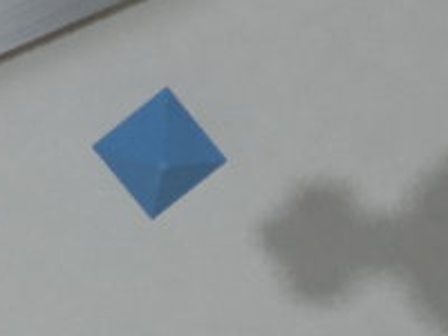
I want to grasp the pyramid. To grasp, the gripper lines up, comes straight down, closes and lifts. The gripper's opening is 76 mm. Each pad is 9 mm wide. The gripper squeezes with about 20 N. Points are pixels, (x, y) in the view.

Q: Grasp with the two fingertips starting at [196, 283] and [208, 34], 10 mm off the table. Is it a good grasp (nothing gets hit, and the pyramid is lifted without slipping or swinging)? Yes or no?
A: No
